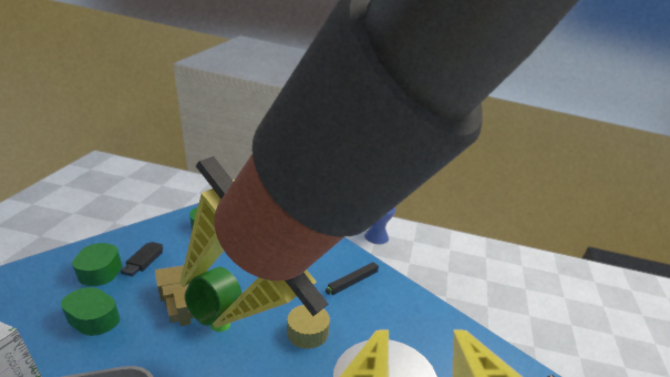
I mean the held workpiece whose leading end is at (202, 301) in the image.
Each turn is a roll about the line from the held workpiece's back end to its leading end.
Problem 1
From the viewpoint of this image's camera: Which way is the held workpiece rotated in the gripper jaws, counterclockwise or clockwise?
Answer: Counterclockwise
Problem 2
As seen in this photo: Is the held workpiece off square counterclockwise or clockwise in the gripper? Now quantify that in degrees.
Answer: Counterclockwise, 9°
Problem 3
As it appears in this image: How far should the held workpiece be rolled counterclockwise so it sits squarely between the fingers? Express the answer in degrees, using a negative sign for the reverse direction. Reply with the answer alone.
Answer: -9
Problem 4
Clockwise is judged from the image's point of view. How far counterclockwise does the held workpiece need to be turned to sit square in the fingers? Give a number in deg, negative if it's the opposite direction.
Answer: -9
